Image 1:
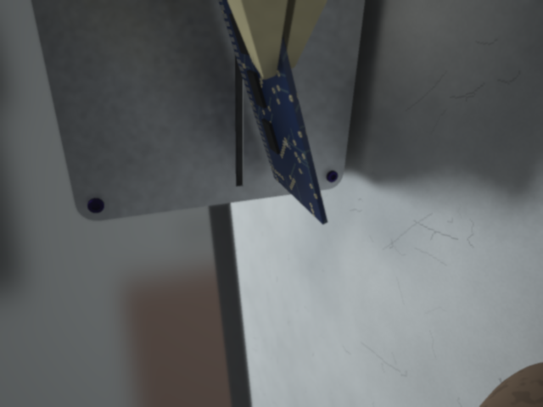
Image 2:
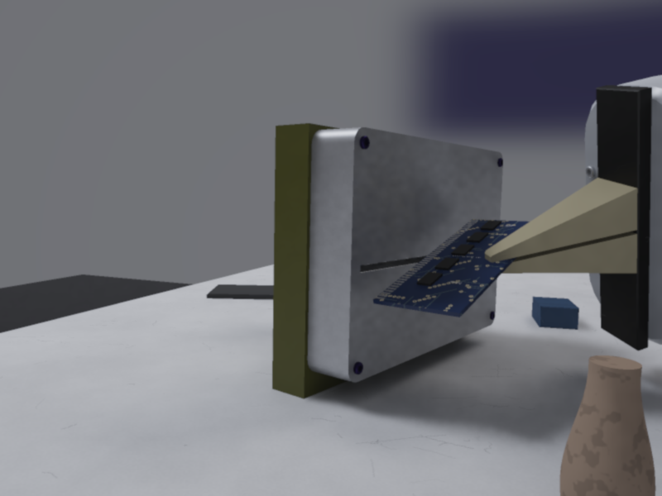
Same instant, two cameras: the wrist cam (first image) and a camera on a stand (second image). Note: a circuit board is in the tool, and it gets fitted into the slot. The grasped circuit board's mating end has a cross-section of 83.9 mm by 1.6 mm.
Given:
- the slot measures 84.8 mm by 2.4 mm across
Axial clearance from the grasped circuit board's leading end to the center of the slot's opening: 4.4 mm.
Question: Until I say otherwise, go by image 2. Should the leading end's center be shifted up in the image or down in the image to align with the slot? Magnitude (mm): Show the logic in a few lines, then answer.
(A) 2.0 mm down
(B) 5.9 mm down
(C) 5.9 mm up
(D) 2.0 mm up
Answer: Leading end at (428, 256), slot at (418, 259)
Gap along the axis ≈ 4.4 mm
Pushed straight in, it lands at (419, 255)
Its miss has a component of 4.7 px up in the image
Scale that way ≈ 2.36 px/mm
Offset = 4.7 / 2.36 = 2.0 mm
Answer: A
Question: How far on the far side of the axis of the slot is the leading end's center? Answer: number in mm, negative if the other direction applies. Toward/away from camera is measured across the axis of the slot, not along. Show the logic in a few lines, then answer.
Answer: Image 2: leading end at (428, 256), slot at (418, 259)
Image 1: leading end at (237, 52), slot at (239, 53)
Let g be the gap along the axis, d the offset away from image 2's camera, and s the offset downward in image 2
s ≈ -2.0 mm
In image 2 it looks 4.0 mm out along the axis: 0.87 g + 0.49 d = 4.0
In image 1 it looks -0.2 mm across the axis (down is positive): -1.0 d - 0.03 s = -0.2
Solving: g = 4.5 mm, d = 0.3 mm
Answer: 0.3
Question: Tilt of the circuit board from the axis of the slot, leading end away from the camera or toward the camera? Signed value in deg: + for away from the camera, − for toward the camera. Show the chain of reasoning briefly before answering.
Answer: Leading end at (428, 256)
30 mm back along its center line: (497, 262)
If it were straight, that would be at (497, 262)
The difference has a component of 0.8 px toward the camera
At about 0.99 px/mm, that's 0.8 / 0.99 = 0.8 mm
Its tail end leans asin(0.8 / 30) = 2° that way, so its leading end points away from the camera
Answer: 2
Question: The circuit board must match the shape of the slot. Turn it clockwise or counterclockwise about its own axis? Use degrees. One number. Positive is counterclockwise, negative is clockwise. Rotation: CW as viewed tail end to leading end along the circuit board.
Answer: -19
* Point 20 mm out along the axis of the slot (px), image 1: (263, 58)
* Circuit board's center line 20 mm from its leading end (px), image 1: (261, 59)
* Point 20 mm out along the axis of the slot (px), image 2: (462, 264)
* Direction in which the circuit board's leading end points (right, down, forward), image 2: [-0.77, -0.07, 0.63]
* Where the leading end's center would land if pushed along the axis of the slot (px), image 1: (232, 51)
